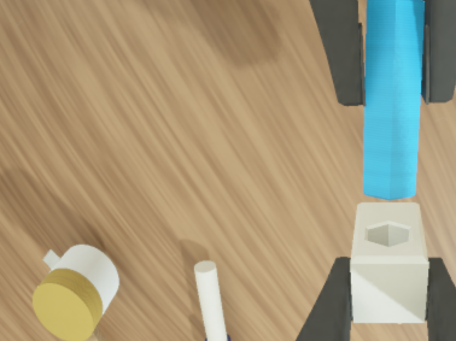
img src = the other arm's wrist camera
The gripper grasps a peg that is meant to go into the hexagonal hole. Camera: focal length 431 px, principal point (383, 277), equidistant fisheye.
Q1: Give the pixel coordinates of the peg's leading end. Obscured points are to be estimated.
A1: (389, 192)
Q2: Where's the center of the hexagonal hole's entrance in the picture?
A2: (388, 233)
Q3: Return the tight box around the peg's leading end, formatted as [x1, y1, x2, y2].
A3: [366, 185, 411, 200]
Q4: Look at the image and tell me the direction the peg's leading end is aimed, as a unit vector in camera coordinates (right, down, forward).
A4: [-0.03, 0.87, 0.49]
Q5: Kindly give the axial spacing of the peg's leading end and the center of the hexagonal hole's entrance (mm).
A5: 23.3 mm
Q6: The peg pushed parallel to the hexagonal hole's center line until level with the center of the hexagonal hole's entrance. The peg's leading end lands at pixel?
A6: (388, 263)
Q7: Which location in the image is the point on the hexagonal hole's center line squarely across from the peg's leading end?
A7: (388, 168)
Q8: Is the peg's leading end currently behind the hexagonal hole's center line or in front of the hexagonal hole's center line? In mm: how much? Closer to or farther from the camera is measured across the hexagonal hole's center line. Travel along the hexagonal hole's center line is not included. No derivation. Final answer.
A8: in front, 18.9 mm
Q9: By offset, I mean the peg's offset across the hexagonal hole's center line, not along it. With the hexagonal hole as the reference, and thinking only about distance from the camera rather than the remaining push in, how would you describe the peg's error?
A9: Closer to the camera than the target
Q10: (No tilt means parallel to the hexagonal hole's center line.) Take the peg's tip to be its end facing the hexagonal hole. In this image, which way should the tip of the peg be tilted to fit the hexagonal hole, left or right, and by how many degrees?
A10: Right, 2 degrees
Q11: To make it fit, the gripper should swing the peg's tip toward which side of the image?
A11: Right
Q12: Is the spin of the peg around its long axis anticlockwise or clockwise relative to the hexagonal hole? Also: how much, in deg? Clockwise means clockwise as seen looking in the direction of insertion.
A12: 0°
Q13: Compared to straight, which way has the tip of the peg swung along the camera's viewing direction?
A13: Toward the camera
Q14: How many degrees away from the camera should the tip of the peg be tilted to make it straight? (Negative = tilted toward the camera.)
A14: 5°
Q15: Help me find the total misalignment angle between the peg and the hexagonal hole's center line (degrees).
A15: 6°
